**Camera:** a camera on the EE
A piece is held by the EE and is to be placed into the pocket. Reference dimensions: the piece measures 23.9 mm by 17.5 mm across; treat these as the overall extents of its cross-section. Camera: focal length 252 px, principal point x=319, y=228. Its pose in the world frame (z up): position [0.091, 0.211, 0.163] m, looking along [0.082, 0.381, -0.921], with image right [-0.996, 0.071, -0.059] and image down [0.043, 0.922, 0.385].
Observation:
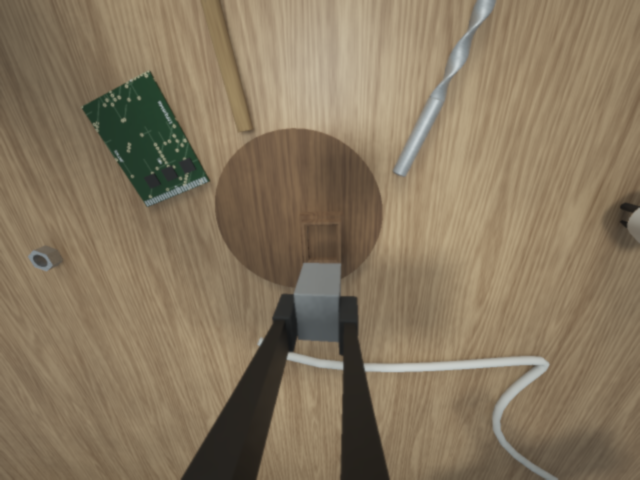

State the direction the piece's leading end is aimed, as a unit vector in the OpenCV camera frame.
[0.11, -0.38, 0.92]
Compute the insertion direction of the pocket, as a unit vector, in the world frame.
[0.00, 0.00, -1.00]
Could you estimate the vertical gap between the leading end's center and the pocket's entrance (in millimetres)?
41.4 mm
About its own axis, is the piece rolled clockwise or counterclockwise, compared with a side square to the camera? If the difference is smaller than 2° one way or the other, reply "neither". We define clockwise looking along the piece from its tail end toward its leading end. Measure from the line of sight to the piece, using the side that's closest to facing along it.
counterclockwise
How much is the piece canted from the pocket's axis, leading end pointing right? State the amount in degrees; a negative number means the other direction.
3
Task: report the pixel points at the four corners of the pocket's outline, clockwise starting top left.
x=306, y=226, x=335, y=226, x=336, y=261, x=308, y=261
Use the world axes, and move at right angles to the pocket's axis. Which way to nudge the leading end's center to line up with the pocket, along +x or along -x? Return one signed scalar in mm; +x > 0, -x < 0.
2.6
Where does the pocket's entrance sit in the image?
x=321, y=244
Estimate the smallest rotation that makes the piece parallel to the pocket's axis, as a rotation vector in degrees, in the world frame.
[0, -3, 0]
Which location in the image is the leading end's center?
x=323, y=284
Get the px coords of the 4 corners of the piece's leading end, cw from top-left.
x=303, y=262, x=340, y=263, x=341, y=304, x=306, y=303
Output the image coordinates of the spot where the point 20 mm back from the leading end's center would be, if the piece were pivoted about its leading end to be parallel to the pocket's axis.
x=320, y=312
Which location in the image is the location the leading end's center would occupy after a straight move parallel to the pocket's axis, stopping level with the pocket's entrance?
x=325, y=245
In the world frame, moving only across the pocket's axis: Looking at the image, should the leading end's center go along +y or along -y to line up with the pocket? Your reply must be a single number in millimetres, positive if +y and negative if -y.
-1.1
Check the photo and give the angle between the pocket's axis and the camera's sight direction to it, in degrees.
27°
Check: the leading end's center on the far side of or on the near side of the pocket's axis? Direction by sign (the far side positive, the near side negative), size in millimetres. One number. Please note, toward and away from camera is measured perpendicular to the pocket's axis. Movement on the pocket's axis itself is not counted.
0.7
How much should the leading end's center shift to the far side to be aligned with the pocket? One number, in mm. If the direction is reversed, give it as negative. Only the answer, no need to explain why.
-0.7
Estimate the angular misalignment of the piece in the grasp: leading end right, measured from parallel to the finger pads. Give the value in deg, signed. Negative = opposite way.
0
